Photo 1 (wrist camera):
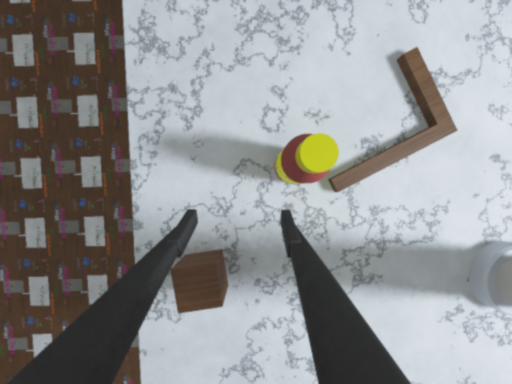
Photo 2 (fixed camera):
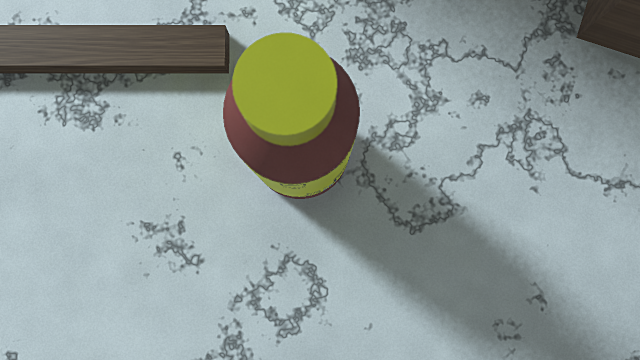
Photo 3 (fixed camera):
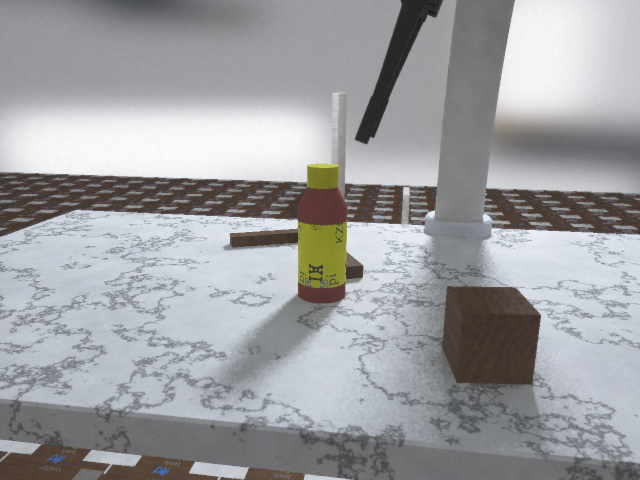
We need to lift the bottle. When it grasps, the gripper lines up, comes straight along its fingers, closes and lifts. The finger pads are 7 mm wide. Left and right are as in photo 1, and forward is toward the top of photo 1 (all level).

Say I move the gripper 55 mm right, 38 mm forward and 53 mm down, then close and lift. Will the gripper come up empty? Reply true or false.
false

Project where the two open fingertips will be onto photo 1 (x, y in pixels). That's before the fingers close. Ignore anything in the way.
(281, 161) and (340, 161)

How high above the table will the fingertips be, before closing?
98 mm

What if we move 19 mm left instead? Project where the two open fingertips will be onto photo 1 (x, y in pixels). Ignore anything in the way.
(165, 216) and (247, 216)

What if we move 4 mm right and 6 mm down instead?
(207, 214) and (286, 215)

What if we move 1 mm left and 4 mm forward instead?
(196, 208) and (278, 208)

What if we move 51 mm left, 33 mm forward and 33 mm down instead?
(141, 165) and (207, 165)
